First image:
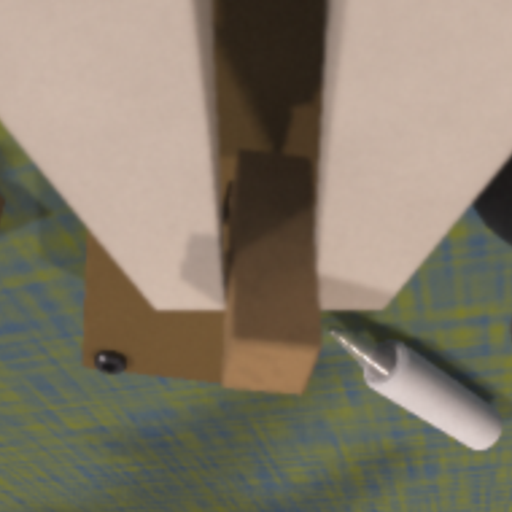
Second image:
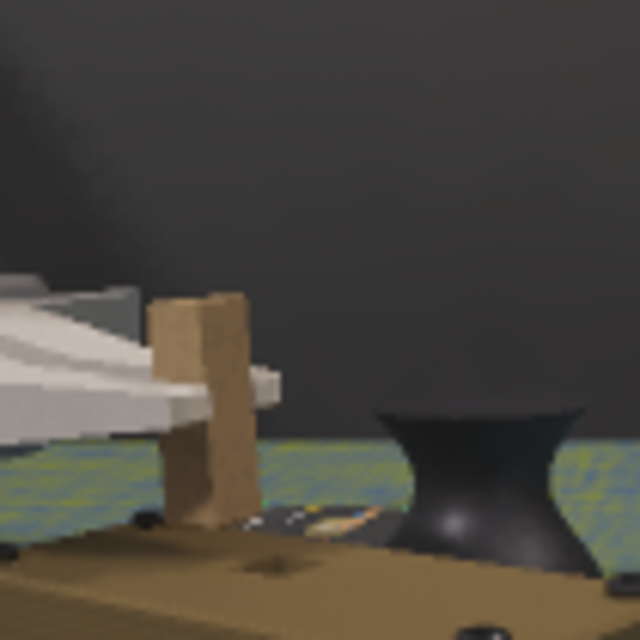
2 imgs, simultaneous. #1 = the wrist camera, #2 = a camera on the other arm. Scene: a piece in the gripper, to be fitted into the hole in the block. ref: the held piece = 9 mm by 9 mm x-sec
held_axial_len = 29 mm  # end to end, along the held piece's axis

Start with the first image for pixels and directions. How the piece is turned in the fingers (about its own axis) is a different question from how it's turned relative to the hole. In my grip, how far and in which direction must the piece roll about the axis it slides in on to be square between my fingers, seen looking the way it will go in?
10° counterclockwise
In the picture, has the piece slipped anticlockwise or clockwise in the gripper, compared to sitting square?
clockwise
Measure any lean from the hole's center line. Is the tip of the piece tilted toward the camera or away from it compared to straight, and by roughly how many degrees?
Away from the camera, 3°
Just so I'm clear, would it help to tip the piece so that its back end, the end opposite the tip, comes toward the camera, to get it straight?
No
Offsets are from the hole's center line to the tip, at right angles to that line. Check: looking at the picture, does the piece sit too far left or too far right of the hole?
Too far right
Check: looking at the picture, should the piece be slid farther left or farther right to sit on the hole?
Farther left
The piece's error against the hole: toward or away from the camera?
Toward
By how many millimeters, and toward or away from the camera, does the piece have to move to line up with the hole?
11 mm away from the camera.
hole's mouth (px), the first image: (255, 207)
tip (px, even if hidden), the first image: (269, 177)
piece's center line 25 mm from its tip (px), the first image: (270, 336)
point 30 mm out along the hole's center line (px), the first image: (251, 394)
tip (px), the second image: (214, 522)
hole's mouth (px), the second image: (279, 566)
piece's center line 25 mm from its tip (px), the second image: (199, 331)
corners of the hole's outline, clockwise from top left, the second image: (227, 568), (278, 555), (330, 563), (280, 577)
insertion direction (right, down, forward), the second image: [0.03, 0.98, 0.19]
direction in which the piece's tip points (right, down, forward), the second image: [0.07, 0.98, 0.17]
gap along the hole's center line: 5 mm
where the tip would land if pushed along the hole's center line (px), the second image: (216, 557)
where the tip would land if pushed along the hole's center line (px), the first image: (269, 152)
